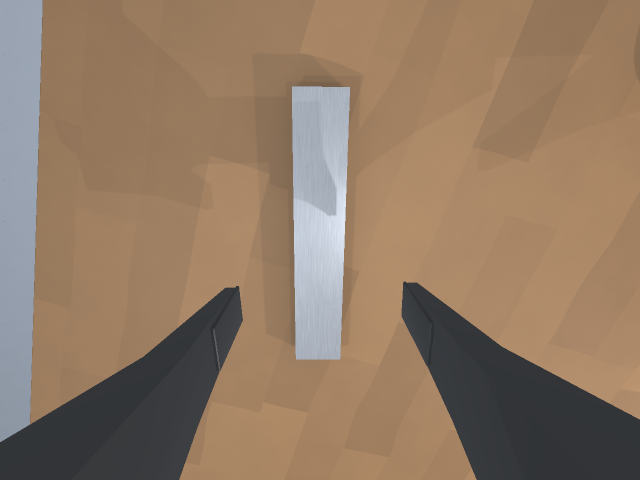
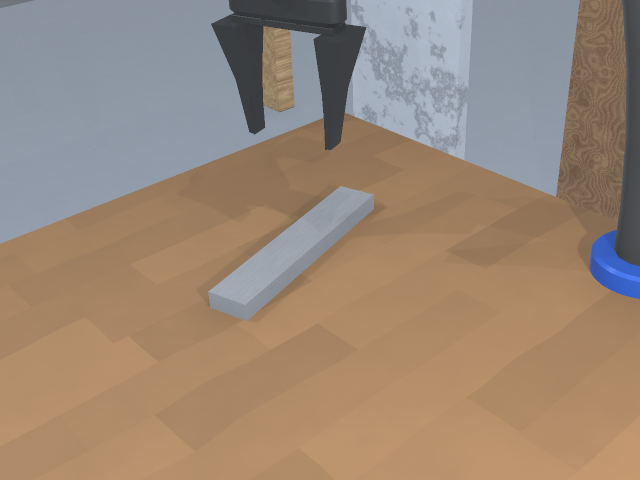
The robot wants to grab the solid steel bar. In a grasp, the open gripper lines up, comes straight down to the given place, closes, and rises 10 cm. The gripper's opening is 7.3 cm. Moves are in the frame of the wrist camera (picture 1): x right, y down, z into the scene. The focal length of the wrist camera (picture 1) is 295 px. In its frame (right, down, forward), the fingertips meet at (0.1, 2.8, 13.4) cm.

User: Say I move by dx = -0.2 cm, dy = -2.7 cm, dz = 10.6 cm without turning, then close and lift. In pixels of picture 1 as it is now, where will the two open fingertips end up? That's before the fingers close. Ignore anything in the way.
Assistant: (273, 241) and (362, 239)

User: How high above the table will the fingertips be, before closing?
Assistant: 1.1 cm

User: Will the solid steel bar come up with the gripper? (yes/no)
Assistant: yes

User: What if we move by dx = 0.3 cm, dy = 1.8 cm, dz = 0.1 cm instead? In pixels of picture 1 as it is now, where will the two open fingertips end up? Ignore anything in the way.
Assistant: (248, 341) and (408, 337)

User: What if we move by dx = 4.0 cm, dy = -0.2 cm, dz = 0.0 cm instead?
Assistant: (328, 298) and (489, 293)

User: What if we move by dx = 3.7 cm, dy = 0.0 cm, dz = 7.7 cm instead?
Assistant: (321, 280) and (423, 277)

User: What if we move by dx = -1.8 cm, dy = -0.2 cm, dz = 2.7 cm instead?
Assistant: (222, 289) and (356, 285)

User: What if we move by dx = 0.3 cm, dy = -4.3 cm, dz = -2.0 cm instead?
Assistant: (236, 202) and (424, 197)

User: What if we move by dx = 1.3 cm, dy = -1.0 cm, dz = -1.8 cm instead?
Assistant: (260, 288) and (447, 283)

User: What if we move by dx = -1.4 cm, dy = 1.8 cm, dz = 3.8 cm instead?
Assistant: (234, 320) and (359, 317)
